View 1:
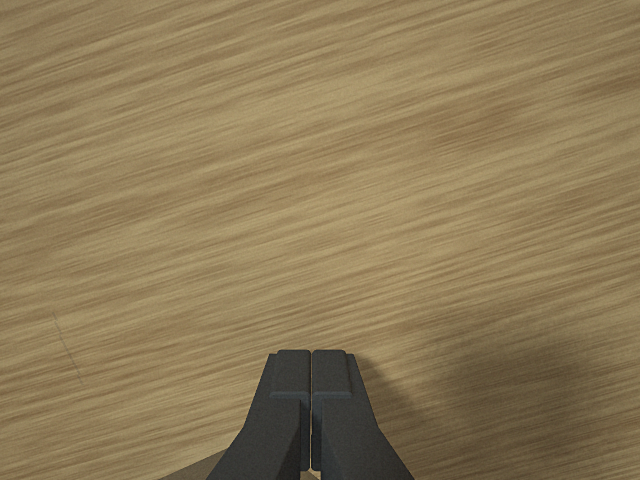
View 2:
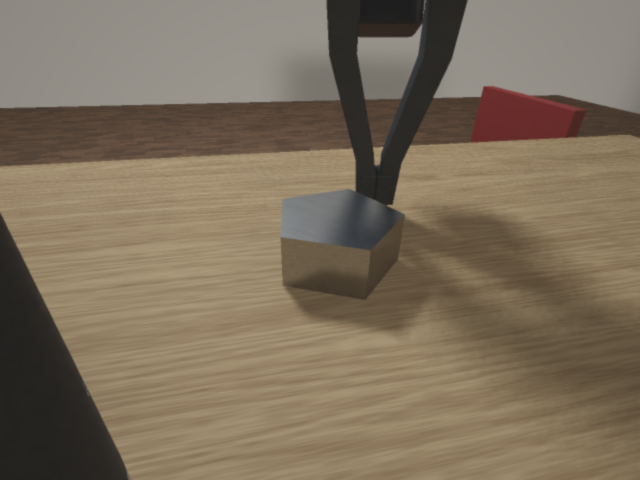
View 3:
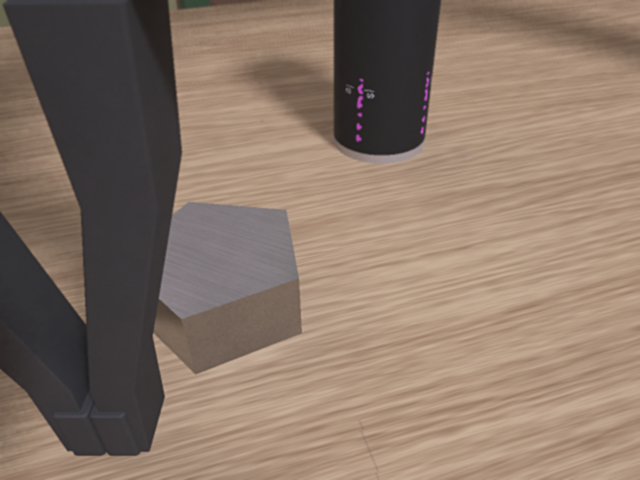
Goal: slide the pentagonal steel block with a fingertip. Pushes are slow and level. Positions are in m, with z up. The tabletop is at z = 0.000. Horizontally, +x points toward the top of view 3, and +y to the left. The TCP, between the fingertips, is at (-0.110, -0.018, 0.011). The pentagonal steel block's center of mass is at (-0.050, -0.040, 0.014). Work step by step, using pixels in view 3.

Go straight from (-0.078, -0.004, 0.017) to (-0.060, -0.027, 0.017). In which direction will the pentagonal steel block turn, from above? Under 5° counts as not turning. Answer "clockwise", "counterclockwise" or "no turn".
Center of mass: (220, 277)
Path: (100, 330) to (179, 292)
Looking along the push, its line passes 0.001 m right of the center of mass.
That leaves almost no lever to turn it.
Answer: no turn
